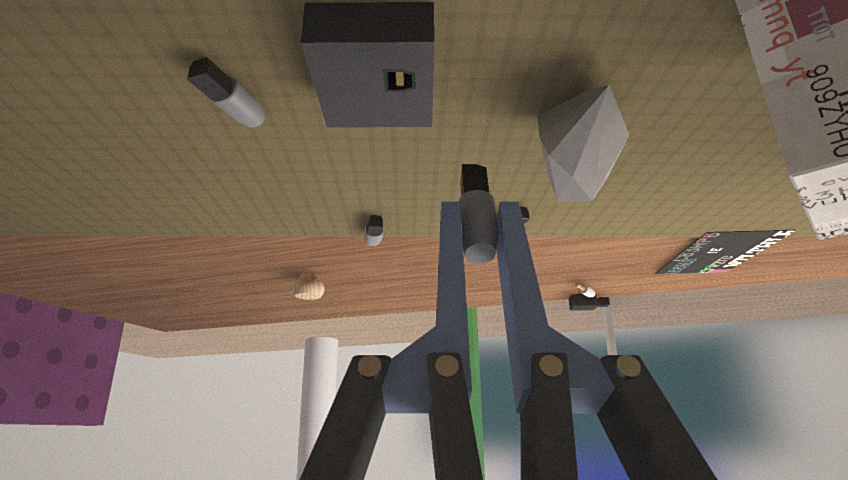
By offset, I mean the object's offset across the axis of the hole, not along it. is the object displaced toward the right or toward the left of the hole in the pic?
toward the right
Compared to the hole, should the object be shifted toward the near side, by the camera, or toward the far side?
Toward the near side, 4 mm.
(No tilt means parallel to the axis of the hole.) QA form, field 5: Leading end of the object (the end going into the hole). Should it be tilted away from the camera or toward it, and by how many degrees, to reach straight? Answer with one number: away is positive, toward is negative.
-18.6°
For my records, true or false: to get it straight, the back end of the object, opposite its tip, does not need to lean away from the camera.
False
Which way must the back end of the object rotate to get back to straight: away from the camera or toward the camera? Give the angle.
Away from the camera, 18.6°
